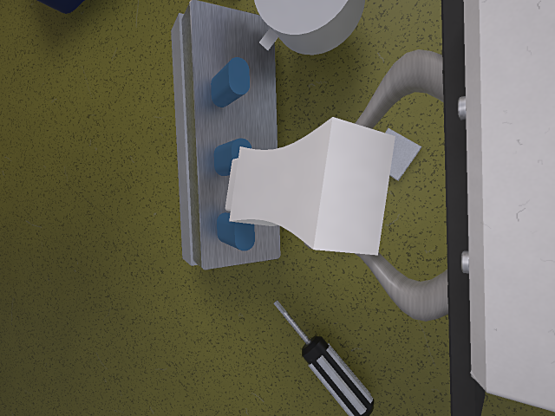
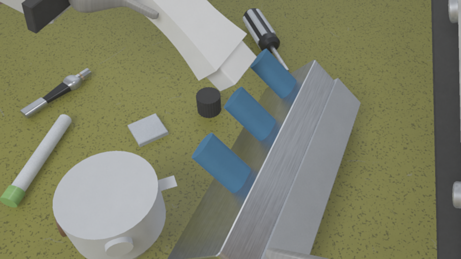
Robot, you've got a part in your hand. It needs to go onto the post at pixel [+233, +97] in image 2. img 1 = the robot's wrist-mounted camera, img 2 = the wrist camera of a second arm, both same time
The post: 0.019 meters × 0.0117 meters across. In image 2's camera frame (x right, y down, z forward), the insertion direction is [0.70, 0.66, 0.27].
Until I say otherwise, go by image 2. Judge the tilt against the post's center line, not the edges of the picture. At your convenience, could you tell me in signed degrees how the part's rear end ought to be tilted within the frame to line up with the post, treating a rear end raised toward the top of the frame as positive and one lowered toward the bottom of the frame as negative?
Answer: -2°
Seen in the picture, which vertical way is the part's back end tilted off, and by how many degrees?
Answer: Up, 2°
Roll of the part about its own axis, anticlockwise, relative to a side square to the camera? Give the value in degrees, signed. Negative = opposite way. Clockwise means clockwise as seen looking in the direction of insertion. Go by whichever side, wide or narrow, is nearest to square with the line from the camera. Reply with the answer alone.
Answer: 35
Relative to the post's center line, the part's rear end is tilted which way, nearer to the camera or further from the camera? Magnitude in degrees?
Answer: nearer, 1 degree
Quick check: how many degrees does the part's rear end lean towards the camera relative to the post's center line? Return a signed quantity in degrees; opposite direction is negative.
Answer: 1
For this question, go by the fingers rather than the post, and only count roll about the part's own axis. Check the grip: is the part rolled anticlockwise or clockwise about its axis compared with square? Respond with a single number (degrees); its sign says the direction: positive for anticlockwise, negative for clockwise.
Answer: -11
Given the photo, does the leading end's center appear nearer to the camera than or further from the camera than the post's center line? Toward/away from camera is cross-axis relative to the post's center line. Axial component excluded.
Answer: further
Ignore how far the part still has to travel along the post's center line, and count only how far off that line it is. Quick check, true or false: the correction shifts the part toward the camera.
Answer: True
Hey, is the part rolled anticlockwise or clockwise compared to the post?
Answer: clockwise
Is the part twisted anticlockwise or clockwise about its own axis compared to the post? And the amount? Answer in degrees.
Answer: clockwise, 11 degrees
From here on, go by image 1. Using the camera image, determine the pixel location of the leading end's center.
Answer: (246, 187)
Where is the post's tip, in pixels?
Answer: (242, 156)
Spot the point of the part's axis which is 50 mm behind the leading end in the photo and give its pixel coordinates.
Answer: (291, 188)
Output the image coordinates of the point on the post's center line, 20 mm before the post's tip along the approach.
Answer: (257, 152)
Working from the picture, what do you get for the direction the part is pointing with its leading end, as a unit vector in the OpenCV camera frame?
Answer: [-0.43, -0.06, 0.90]
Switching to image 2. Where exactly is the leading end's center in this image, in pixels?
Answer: (238, 74)
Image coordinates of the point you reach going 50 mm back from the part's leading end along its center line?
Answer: (182, 14)
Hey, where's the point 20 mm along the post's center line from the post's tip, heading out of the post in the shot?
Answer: (209, 74)
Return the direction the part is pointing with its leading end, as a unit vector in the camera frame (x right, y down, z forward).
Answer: [0.67, 0.68, 0.30]
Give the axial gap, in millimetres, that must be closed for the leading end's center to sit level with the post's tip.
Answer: 5.5 mm
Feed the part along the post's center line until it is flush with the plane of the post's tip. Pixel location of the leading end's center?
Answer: (244, 80)
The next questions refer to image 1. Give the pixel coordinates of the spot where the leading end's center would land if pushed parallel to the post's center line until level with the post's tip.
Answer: (242, 187)
